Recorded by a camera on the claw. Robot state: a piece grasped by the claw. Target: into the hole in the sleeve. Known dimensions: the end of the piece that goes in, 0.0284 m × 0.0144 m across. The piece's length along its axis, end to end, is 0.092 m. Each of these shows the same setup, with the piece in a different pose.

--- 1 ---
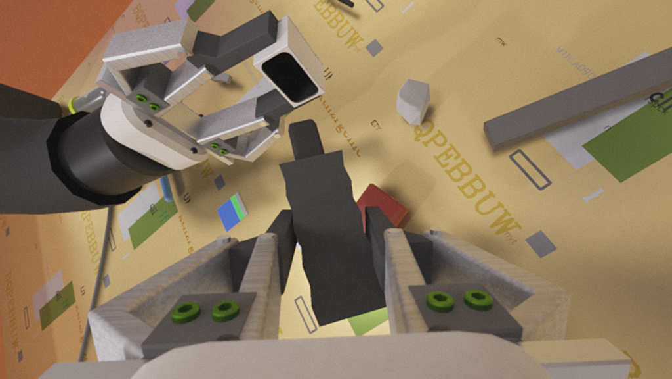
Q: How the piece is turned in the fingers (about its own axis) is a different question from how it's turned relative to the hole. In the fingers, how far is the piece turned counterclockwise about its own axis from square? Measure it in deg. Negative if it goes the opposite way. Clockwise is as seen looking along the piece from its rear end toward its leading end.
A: -1.4
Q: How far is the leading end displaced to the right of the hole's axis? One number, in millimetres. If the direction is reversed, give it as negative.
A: 5.6
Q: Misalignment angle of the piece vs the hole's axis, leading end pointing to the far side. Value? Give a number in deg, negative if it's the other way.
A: -8.9
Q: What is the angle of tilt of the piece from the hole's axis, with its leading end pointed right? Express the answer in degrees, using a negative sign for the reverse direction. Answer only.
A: -12.0
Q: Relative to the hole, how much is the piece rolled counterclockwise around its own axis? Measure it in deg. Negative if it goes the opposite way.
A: -28.9
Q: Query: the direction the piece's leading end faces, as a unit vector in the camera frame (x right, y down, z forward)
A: [-0.26, -0.91, 0.31]

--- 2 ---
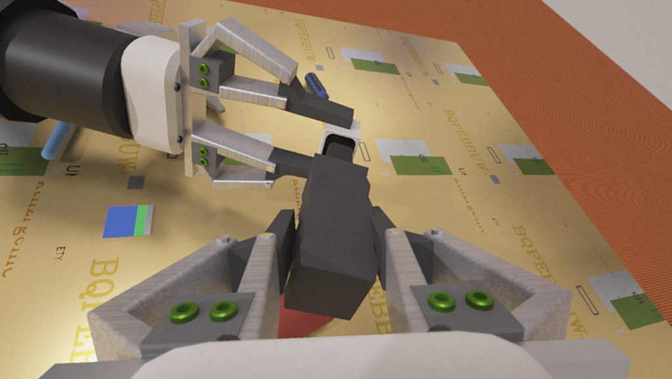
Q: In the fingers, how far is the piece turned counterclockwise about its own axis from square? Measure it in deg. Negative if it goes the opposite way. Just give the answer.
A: -18.1
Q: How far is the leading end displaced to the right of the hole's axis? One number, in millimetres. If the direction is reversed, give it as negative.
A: -0.2
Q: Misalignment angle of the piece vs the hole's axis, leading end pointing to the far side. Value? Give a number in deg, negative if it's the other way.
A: -1.5
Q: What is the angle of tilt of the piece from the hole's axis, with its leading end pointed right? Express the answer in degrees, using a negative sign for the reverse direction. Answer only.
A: -1.4
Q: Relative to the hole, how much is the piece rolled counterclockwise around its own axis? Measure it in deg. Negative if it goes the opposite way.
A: -2.5
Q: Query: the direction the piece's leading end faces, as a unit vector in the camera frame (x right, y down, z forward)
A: [0.03, -0.62, 0.79]

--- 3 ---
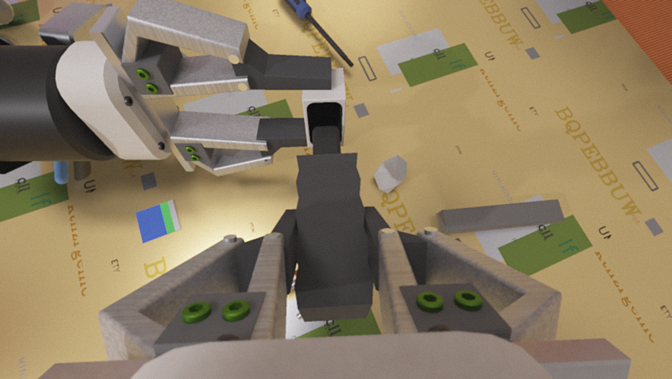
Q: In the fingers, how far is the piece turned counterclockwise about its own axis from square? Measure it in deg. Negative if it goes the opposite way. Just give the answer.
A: 0.0
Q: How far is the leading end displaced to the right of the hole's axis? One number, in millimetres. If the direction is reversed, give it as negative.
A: 0.2
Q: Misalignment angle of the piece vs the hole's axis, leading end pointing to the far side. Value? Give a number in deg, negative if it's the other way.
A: -0.2
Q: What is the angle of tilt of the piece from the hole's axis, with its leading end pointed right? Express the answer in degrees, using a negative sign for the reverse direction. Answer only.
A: -0.8
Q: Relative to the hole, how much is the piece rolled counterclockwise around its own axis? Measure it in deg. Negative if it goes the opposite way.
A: 0.0
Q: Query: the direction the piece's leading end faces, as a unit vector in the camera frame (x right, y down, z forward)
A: [-0.06, -0.84, 0.54]

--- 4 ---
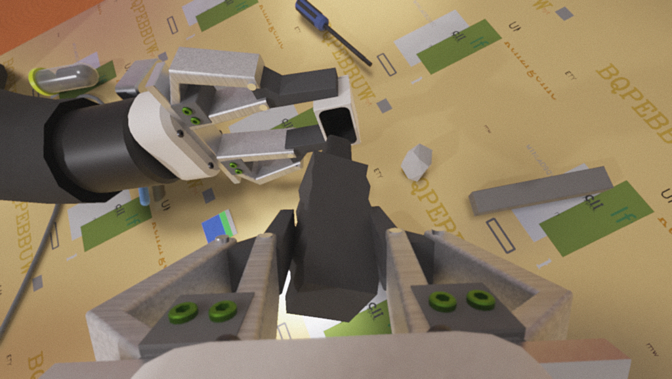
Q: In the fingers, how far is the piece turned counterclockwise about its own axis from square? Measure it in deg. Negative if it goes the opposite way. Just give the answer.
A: -19.9
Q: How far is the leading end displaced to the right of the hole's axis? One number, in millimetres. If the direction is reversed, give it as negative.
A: -4.6
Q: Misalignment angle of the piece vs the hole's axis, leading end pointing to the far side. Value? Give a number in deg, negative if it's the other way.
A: 11.6
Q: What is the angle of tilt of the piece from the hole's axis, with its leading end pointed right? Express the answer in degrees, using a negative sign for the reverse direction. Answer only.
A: 2.2
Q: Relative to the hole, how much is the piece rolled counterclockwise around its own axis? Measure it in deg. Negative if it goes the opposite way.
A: -32.4
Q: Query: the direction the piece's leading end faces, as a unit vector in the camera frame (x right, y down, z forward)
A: [0.01, -0.72, 0.70]

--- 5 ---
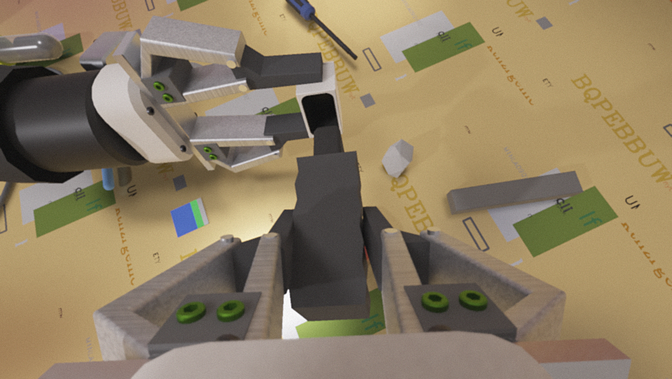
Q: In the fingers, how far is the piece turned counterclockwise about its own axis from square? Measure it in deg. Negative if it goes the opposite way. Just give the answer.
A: 8.4
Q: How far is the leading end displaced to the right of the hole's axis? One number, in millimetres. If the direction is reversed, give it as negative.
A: 4.9
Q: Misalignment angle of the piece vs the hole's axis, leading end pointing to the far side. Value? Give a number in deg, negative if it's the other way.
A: 0.3
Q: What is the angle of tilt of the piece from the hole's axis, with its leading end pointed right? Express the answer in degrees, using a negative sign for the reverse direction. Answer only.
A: 1.0
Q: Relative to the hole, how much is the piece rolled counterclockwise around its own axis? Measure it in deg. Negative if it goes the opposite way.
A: 0.6
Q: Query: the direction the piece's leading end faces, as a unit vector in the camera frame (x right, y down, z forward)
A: [-0.02, -0.84, 0.54]

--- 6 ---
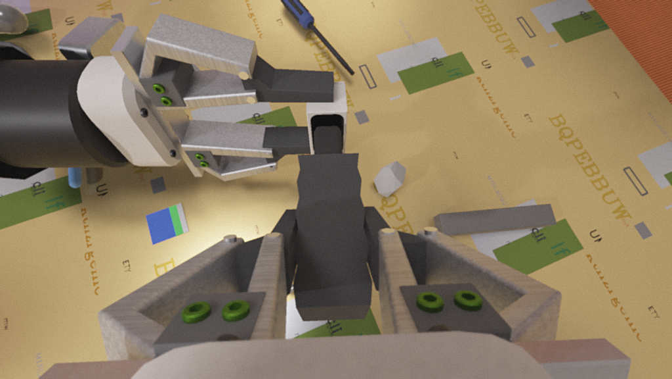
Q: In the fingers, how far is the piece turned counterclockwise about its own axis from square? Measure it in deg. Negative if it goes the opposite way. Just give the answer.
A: 0.0
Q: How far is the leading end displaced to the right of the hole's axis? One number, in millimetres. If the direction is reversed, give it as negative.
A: 0.0
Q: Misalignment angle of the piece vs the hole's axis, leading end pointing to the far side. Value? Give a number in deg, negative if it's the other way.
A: 0.0
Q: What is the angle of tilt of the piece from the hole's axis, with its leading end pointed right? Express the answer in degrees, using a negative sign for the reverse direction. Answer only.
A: 0.0
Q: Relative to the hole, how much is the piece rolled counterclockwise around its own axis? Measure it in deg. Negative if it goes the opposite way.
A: 0.0
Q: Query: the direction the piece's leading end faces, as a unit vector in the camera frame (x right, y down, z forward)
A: [-0.04, -0.84, 0.54]

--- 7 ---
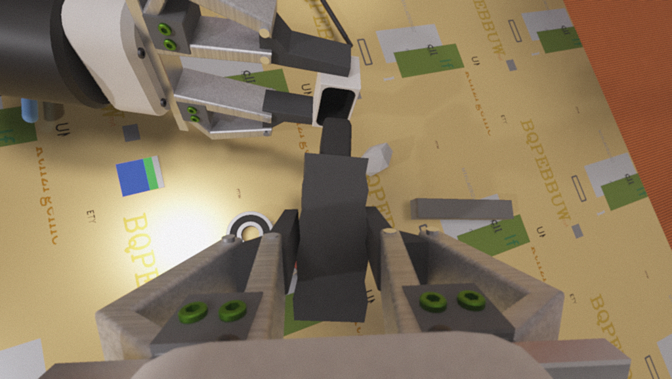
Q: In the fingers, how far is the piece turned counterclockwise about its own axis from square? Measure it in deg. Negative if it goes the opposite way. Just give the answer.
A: -6.3
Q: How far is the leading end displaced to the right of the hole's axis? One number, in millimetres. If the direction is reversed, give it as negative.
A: 0.1
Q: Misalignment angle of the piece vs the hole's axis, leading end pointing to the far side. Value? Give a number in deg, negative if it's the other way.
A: -8.2
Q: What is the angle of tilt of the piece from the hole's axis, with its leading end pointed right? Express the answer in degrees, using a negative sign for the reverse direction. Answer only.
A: 2.7
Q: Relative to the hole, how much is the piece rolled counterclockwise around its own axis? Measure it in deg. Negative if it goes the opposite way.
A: 3.8
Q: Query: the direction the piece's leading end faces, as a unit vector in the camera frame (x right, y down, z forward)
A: [0.04, -0.95, 0.32]

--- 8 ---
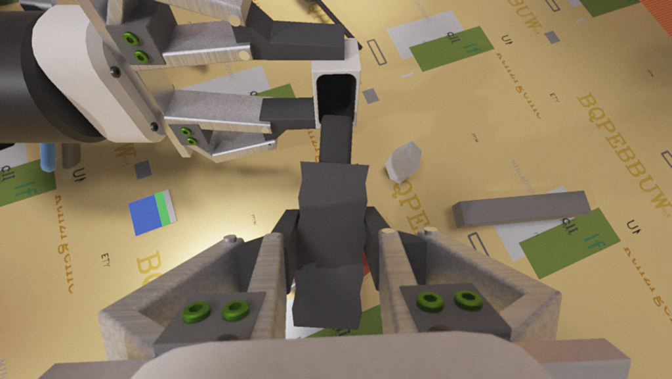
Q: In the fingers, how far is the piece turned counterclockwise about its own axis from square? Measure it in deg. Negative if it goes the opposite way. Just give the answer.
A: 0.5
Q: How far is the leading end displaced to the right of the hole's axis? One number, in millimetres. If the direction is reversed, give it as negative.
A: -0.3
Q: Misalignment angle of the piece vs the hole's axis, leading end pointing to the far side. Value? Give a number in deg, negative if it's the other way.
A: -30.6
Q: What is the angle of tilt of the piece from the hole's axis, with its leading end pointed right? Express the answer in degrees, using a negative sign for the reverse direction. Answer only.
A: 6.4
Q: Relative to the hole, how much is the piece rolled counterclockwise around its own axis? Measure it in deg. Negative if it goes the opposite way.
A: -0.9
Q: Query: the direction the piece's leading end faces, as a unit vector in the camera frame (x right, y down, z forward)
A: [0.05, -1.00, 0.03]
